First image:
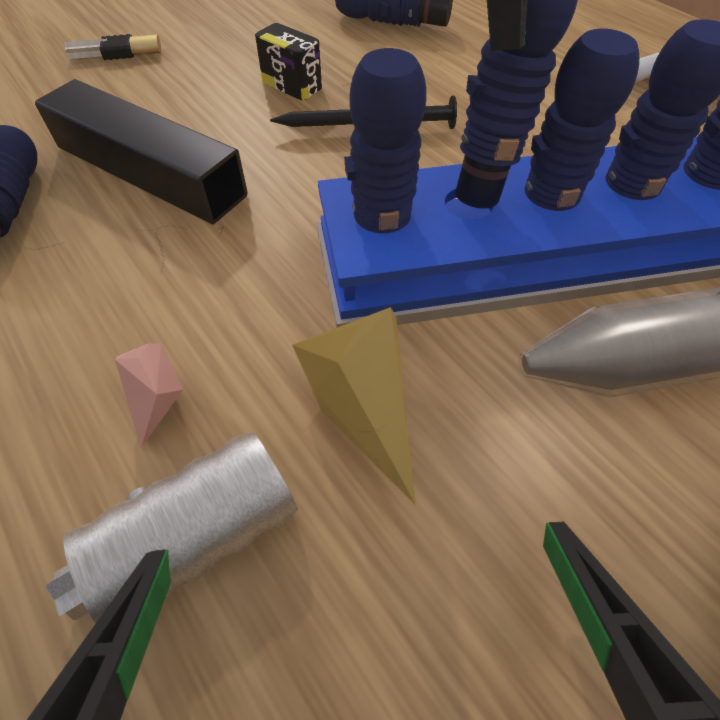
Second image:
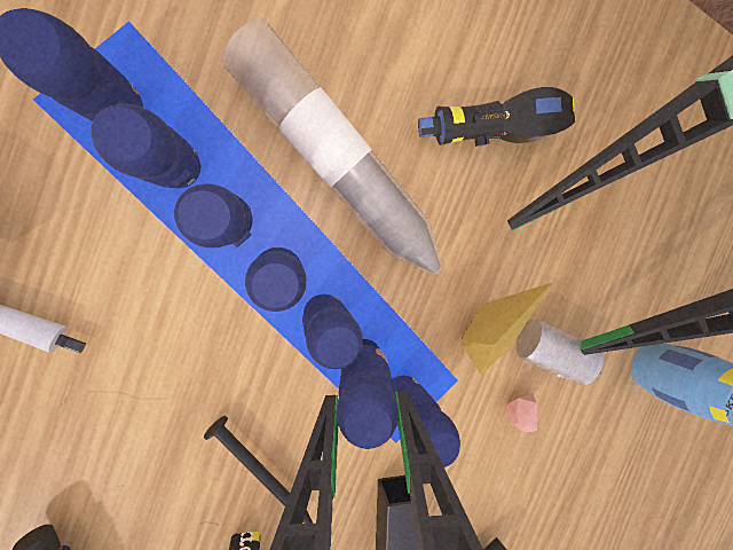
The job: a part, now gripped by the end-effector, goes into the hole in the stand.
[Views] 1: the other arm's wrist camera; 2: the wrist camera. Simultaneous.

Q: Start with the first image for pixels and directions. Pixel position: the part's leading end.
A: (476, 197)
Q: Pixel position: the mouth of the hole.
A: (469, 202)
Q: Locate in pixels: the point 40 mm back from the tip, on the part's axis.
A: (521, 47)
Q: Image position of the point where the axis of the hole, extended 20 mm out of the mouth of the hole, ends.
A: (481, 143)
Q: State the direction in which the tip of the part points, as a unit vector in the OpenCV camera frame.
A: [-0.11, 0.69, 0.72]
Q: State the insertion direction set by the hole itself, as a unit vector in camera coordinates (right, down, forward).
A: [0.00, 0.56, 0.83]
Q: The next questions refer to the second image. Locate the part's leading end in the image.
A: (364, 353)
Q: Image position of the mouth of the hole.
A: (364, 354)
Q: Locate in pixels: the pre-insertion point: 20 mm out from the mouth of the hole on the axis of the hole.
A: (375, 372)
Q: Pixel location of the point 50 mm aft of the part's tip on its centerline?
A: (367, 412)
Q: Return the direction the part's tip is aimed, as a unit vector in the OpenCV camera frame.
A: [-0.02, -0.13, 0.99]
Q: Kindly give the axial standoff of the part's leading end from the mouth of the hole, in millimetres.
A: 2.5 mm
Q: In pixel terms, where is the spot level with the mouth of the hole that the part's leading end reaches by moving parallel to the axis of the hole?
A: (363, 351)
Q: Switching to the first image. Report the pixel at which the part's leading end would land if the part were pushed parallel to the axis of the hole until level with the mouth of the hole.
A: (475, 204)
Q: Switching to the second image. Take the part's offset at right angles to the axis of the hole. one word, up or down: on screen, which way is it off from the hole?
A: up
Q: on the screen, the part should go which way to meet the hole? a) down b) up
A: a
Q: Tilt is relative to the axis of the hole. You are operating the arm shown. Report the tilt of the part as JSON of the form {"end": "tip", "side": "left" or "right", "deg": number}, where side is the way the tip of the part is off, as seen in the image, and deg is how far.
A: {"end": "tip", "side": "right", "deg": 12}
